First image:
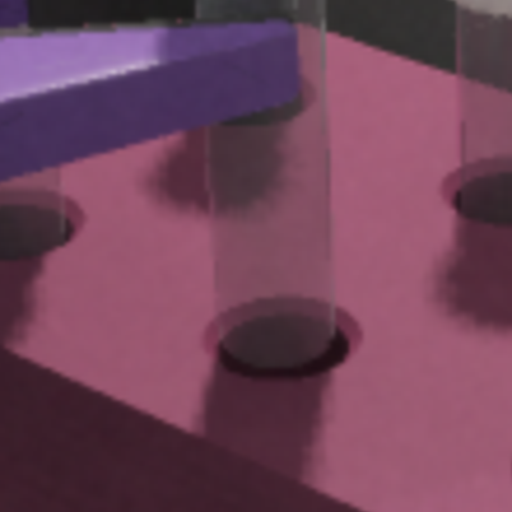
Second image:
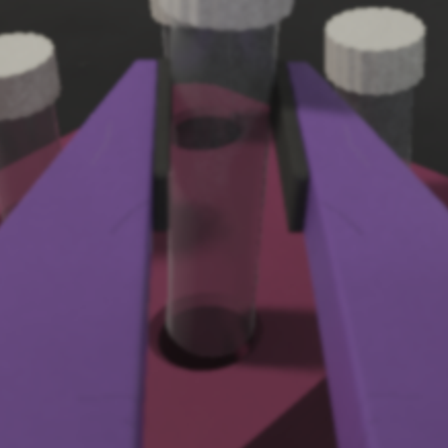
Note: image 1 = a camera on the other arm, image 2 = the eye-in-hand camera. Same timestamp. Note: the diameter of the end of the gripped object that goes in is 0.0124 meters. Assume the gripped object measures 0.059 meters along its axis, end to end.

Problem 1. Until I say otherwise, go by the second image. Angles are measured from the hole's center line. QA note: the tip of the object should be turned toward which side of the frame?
Right
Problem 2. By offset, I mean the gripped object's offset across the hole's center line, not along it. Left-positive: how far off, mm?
-1 mm
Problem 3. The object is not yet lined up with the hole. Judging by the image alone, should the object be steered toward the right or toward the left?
Toward the left
